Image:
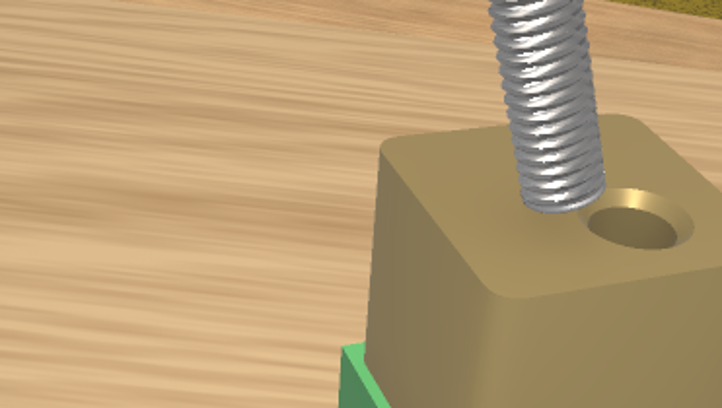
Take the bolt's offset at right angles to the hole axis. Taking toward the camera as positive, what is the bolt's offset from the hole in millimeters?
6.5 mm

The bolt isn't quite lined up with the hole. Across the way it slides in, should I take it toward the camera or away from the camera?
away

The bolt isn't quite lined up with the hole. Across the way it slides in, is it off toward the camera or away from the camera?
toward

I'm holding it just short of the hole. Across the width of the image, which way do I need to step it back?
To the right.

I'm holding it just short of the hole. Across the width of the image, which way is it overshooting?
To the left.

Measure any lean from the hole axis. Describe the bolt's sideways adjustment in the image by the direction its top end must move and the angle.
Right, 18°

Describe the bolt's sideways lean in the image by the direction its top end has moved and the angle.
Left, 18°

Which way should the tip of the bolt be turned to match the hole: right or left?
Left
